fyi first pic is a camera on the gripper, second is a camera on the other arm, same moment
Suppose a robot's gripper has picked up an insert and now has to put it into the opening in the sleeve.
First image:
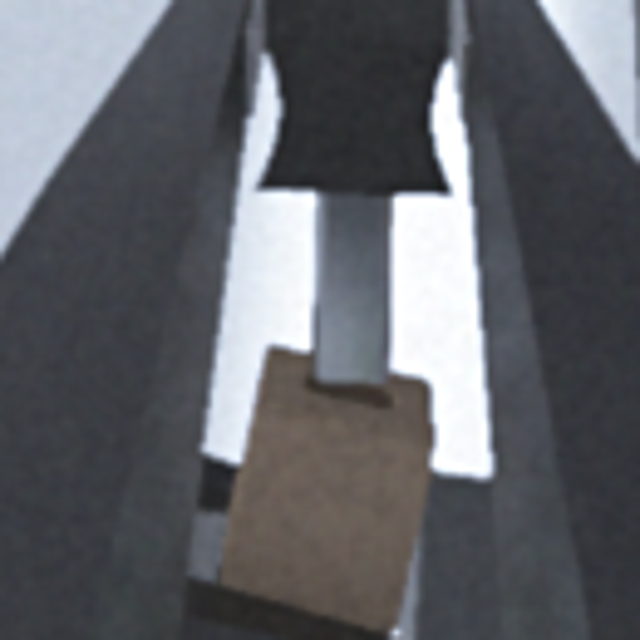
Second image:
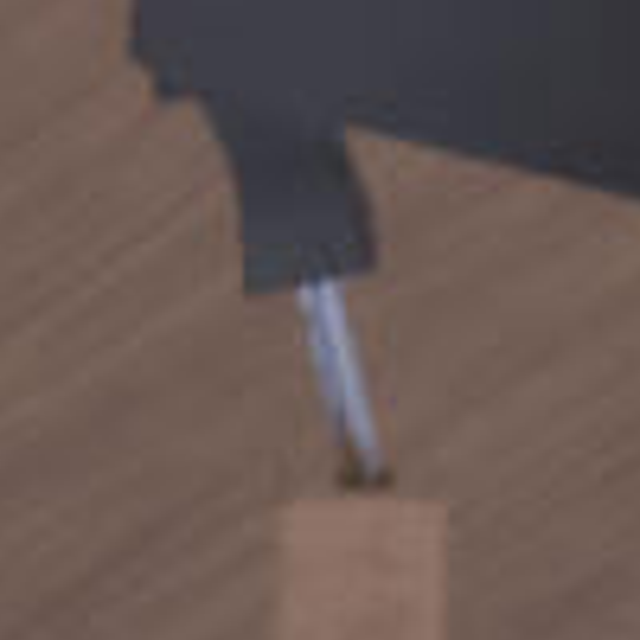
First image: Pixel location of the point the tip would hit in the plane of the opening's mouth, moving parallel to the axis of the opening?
(348, 388)
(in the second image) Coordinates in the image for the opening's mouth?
(361, 476)
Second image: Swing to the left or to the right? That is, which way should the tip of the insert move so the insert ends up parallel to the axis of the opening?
Left
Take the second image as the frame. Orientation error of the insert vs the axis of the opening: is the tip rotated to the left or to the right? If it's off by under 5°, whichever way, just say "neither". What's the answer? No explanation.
Right
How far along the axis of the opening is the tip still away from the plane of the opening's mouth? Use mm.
1 mm
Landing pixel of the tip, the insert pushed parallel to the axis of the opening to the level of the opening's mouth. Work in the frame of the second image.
(360, 477)
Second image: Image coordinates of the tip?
(361, 464)
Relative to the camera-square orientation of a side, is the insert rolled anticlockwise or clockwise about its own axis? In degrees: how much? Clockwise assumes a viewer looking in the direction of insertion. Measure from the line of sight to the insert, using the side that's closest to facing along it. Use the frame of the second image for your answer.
Hard to tell from this view: probably between 15.0° clockwise and 14.0° anticlockwise. I'd look again from closer, or from another side.
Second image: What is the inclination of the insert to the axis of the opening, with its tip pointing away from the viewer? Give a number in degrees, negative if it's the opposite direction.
11.0
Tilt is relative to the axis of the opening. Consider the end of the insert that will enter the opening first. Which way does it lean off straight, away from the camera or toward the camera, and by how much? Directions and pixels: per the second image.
Away from the camera, 11.0°
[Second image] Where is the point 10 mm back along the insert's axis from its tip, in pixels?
(322, 294)
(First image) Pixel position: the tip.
(350, 378)
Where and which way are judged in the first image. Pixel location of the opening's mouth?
(349, 388)
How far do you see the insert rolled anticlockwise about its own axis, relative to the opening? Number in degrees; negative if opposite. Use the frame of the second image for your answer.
-1.3
